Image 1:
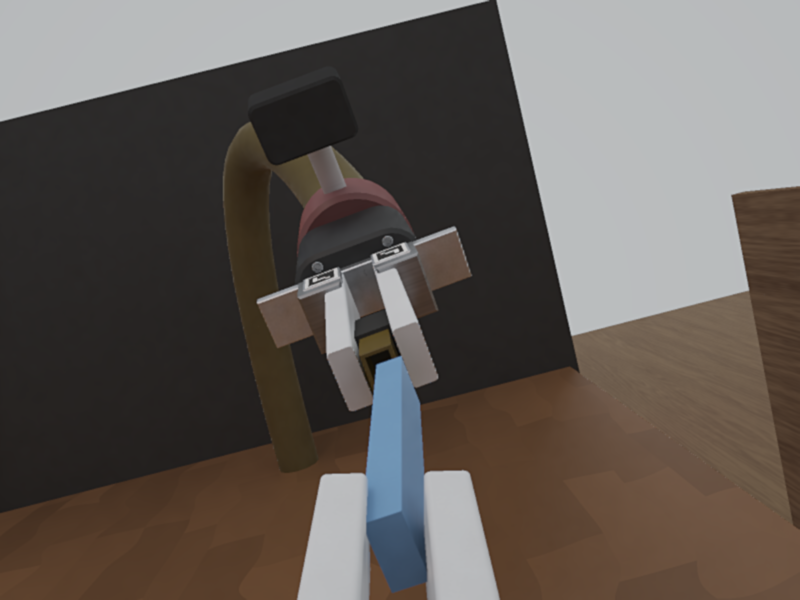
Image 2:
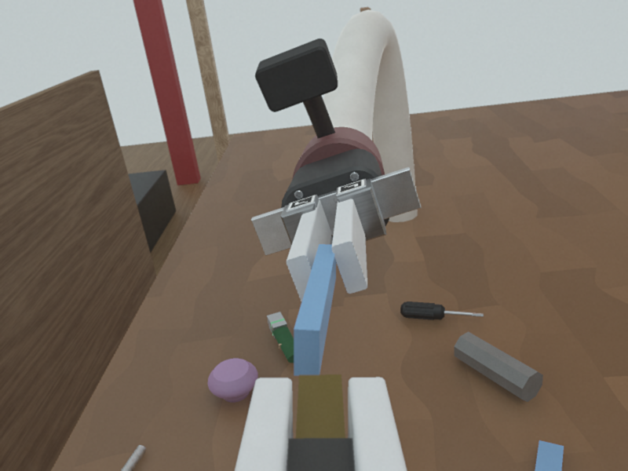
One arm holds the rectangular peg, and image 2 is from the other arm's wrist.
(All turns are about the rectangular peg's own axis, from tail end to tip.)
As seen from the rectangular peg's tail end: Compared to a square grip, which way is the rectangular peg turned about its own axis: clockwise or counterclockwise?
counterclockwise
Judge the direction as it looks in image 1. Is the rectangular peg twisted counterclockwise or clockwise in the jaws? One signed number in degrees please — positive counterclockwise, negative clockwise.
19.6
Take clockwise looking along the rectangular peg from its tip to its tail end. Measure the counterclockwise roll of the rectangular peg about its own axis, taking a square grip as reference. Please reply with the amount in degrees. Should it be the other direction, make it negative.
-19.6
